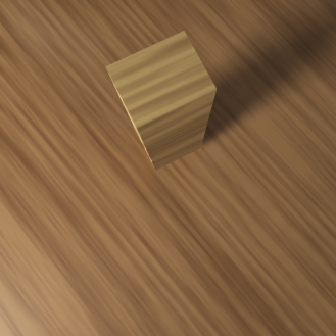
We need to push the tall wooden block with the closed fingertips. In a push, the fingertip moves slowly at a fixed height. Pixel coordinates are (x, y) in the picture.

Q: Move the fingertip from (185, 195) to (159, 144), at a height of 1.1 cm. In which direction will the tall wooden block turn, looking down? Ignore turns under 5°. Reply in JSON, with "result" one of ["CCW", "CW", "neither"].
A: {"result": "CW"}
